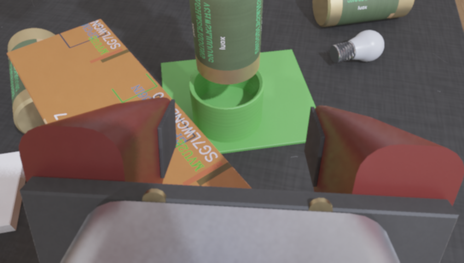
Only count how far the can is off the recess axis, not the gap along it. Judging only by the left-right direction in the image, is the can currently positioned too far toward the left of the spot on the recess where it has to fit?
No

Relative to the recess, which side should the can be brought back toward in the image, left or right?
Left

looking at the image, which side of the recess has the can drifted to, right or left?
right
